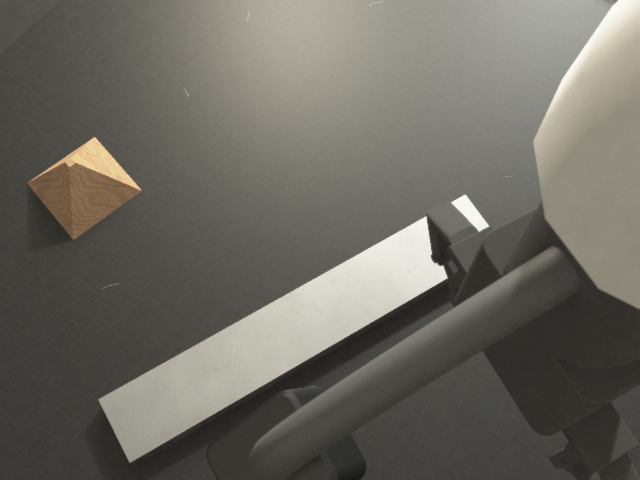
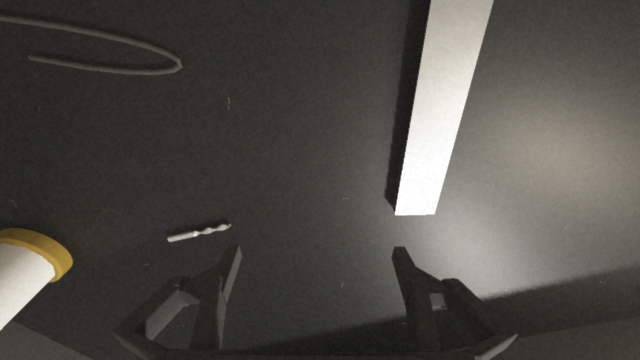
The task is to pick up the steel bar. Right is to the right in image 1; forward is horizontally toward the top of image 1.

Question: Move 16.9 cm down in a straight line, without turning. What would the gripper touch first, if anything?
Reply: The table
